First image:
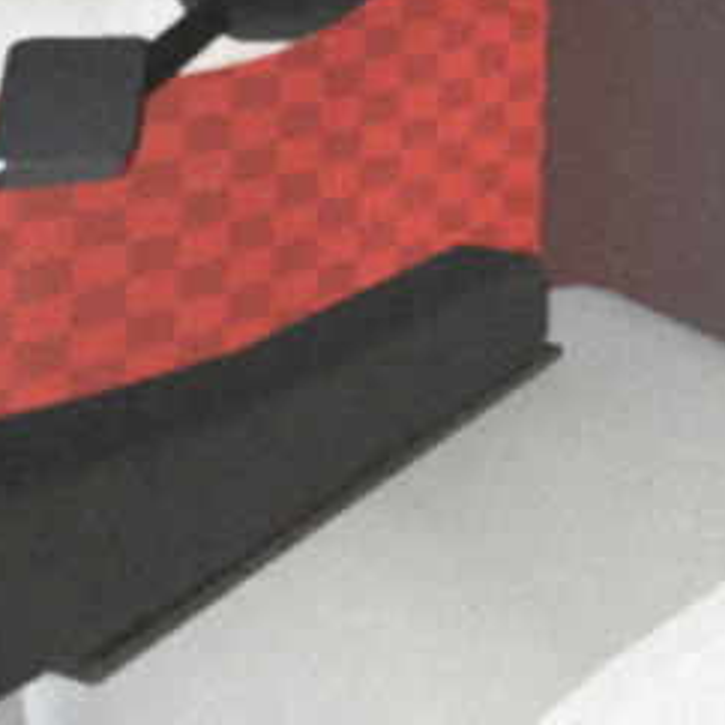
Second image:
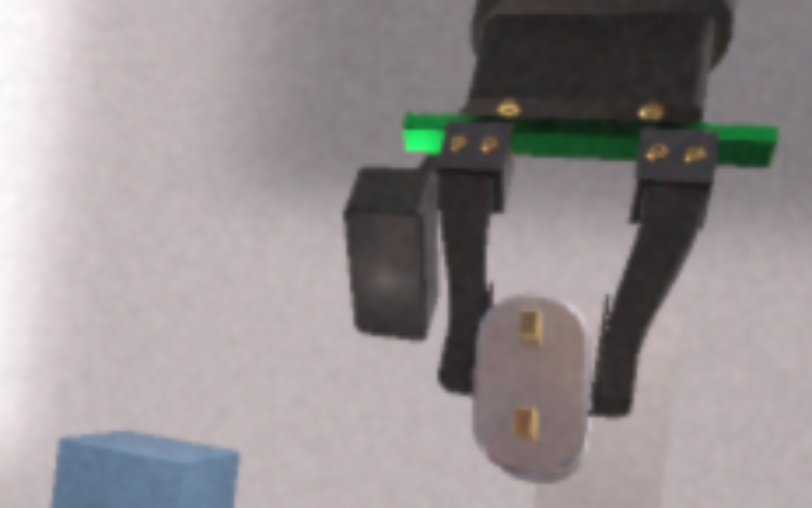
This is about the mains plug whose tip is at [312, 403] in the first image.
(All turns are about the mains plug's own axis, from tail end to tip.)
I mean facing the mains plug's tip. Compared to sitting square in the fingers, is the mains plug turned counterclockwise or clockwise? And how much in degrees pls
5.1 deg counterclockwise
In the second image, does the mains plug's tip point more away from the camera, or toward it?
toward
